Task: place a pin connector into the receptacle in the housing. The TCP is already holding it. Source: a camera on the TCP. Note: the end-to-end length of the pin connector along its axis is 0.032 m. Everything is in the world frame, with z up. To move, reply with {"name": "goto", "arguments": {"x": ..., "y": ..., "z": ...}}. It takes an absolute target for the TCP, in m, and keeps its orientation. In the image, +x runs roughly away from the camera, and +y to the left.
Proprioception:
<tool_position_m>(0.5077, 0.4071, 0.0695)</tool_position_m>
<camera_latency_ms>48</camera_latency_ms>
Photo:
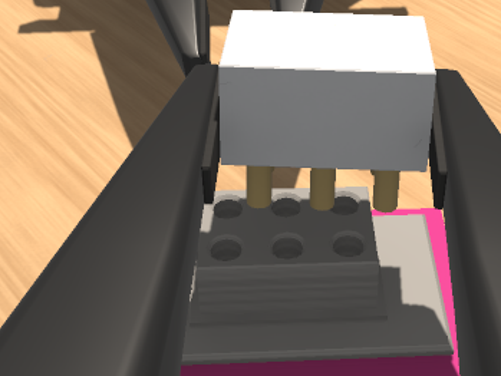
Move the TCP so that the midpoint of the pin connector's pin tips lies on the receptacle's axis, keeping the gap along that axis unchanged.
{"name": "goto", "arguments": {"x": 0.5075, "y": 0.4142, "z": 0.0695}}
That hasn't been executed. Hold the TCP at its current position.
{"name": "goto", "arguments": {"x": 0.5077, "y": 0.4071, "z": 0.0695}}
